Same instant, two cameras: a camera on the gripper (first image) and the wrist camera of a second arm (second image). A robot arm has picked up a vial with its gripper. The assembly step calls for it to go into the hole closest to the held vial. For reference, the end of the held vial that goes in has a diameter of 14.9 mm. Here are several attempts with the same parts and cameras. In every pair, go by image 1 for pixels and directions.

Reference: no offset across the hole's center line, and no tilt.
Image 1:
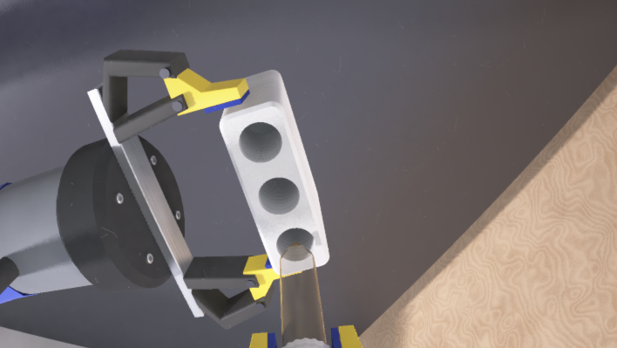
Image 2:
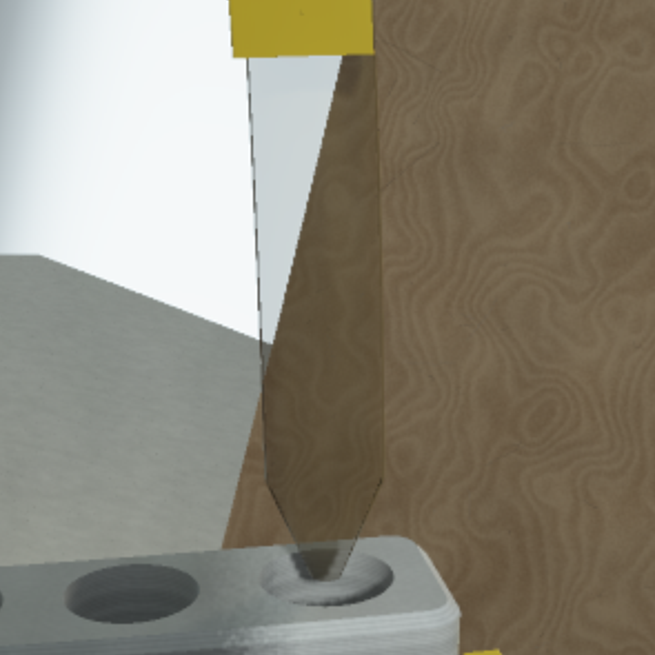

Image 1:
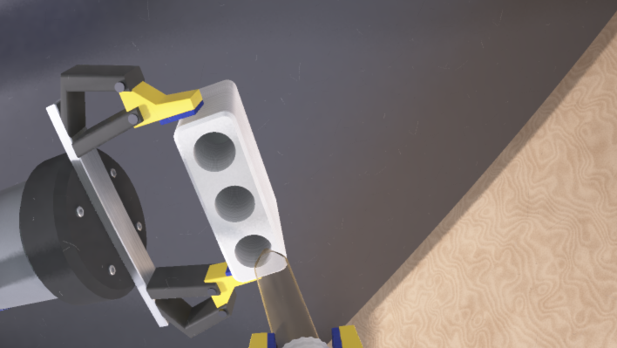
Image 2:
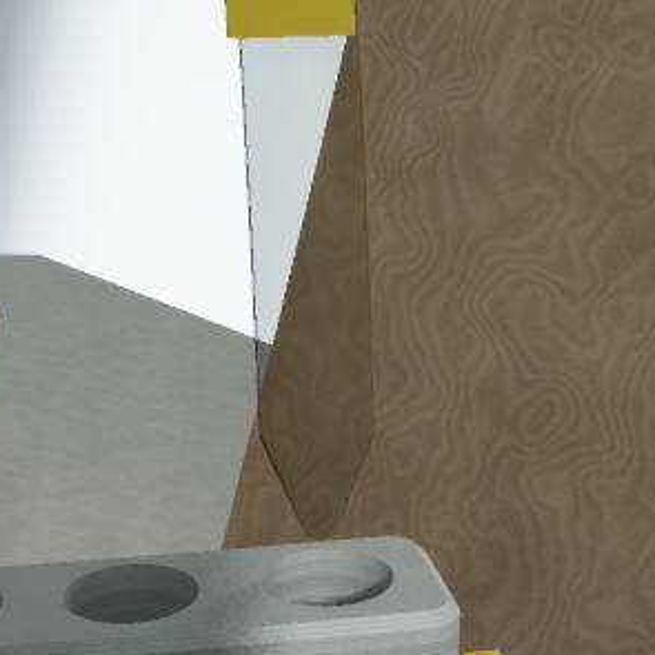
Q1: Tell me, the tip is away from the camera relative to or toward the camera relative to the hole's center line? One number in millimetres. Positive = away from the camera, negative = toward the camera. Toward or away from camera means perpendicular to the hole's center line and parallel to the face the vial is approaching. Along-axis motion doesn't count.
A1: -1.2

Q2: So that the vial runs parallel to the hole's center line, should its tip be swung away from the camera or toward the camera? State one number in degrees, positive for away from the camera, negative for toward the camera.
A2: -1

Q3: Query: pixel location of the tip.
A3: (266, 251)

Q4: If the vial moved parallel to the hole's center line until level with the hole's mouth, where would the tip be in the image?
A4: (266, 248)
